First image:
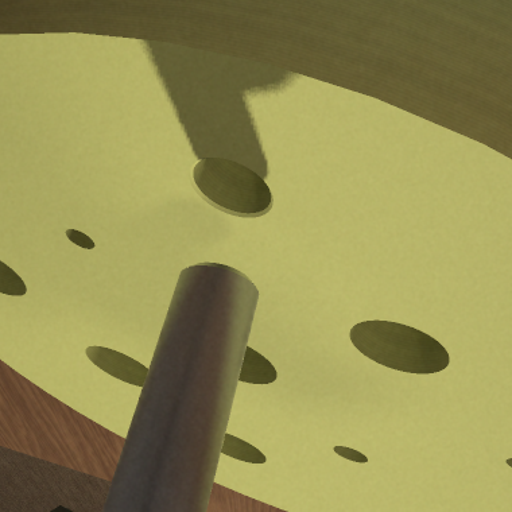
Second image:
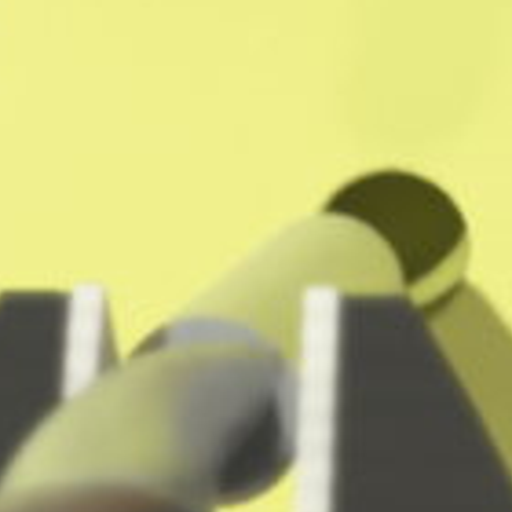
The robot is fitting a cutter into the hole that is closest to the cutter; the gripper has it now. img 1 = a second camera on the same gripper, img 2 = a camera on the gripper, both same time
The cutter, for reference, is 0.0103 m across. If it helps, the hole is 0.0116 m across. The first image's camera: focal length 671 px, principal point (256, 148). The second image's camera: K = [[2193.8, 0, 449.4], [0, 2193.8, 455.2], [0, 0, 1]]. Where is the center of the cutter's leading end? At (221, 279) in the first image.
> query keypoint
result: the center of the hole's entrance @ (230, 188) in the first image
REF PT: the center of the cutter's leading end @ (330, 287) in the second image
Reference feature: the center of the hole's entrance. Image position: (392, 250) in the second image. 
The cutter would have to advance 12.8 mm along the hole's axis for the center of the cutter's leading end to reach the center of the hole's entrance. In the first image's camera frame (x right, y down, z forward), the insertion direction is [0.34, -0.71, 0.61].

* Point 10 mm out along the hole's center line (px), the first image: (202, 247)
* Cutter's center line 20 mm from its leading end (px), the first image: (174, 442)
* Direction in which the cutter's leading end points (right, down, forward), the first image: [0.22, -0.77, 0.59]
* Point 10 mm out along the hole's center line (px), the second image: (389, 276)
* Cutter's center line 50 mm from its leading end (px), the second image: (133, 491)
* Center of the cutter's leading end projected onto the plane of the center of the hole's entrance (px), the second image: (338, 253)
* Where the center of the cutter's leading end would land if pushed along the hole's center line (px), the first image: (255, 201)

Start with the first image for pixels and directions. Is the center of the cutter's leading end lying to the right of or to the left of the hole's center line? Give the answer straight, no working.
Right

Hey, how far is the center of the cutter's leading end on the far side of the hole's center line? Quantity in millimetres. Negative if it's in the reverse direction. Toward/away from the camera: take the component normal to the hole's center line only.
0

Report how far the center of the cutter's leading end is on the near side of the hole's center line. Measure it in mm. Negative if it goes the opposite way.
0

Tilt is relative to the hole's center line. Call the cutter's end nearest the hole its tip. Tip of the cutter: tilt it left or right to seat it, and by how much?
Right by 8°

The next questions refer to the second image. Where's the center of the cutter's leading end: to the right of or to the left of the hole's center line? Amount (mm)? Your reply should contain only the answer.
Left, 4 mm

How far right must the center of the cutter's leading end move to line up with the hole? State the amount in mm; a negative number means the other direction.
4
